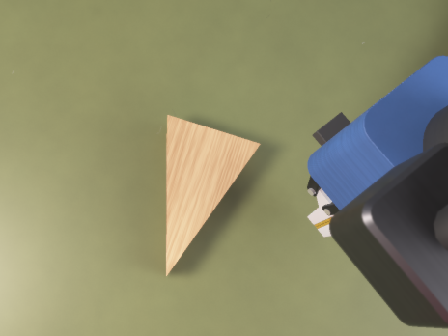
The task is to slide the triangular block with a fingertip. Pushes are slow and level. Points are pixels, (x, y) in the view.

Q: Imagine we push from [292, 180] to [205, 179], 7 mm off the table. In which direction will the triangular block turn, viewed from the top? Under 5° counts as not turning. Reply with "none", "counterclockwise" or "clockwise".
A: counterclockwise
